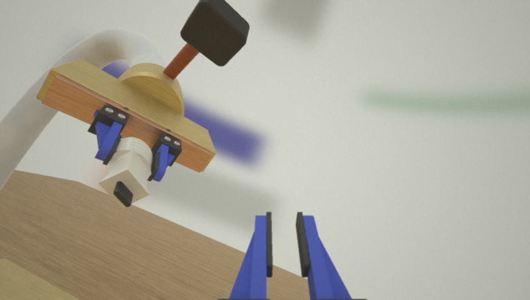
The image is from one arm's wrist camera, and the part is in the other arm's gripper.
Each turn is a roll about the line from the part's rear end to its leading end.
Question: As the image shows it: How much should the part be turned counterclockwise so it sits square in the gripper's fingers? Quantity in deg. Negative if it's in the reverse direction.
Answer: 32
